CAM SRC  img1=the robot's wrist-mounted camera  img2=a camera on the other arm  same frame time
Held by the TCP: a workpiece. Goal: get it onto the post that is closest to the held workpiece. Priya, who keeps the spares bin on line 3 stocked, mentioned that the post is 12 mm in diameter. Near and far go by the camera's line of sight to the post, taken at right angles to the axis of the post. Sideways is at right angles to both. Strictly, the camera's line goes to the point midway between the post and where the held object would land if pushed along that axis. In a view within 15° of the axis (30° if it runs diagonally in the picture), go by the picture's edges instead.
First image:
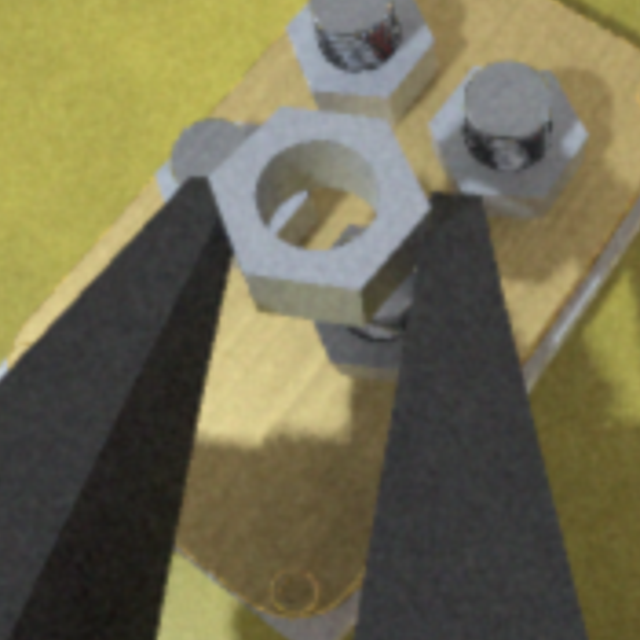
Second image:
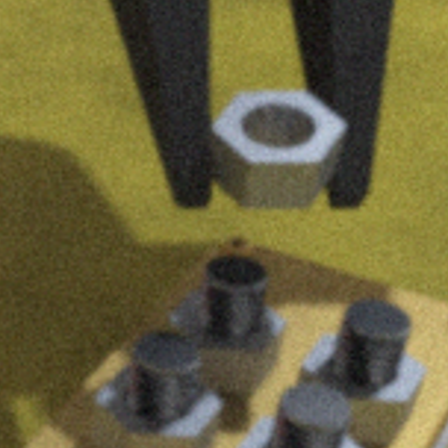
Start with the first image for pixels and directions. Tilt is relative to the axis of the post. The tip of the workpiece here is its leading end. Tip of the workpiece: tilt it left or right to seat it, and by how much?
Right by 8°
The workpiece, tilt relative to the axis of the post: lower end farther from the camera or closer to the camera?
Closer
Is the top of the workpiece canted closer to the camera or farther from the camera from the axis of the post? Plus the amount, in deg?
Farther, 6°
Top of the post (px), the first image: x=371, y=275
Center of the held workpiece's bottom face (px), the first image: x=325, y=238
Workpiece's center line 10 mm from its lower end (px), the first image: x=317, y=194
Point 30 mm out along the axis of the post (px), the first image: x=336, y=196
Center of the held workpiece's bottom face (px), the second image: x=269, y=174
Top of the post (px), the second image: x=236, y=270
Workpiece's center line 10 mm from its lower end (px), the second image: x=278, y=126
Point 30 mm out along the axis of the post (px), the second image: x=266, y=120
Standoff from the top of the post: 19 mm
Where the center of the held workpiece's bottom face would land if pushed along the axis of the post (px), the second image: x=250, y=267
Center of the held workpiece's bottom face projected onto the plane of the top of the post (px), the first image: x=349, y=284
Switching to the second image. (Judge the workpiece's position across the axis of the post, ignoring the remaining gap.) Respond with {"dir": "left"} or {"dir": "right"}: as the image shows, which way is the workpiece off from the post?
{"dir": "right"}
